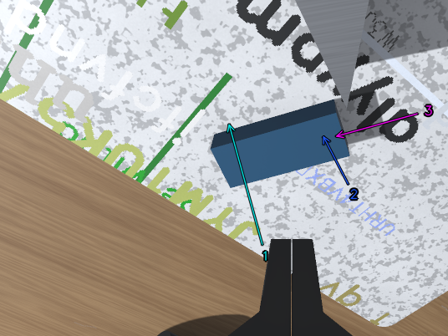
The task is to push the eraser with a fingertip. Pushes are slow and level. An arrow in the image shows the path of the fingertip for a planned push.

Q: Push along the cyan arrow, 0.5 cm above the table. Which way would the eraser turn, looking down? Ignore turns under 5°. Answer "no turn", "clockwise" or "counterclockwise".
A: clockwise

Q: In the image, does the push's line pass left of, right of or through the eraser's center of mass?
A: Left of it

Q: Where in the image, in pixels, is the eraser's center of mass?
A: (280, 144)

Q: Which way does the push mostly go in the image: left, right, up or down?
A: up

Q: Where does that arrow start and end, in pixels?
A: From (262, 244) to (229, 124)
